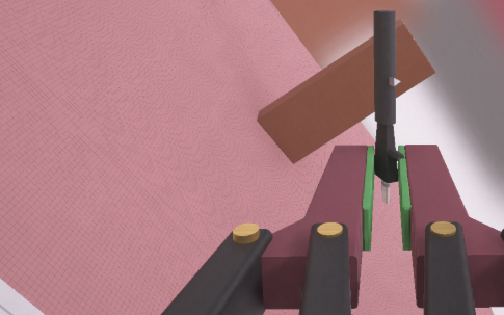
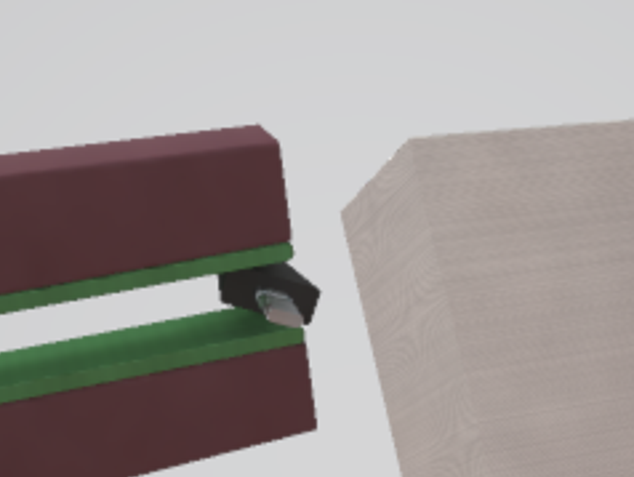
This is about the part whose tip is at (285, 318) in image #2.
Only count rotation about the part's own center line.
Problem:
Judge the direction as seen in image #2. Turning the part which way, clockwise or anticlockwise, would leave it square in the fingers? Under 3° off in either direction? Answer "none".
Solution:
Anticlockwise
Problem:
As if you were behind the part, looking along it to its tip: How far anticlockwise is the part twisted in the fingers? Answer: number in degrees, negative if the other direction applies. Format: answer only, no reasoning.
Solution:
+26
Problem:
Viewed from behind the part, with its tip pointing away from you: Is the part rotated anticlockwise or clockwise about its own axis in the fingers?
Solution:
Anticlockwise
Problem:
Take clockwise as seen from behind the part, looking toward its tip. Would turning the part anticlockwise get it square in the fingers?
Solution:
No
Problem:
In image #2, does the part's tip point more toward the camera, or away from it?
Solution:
Toward
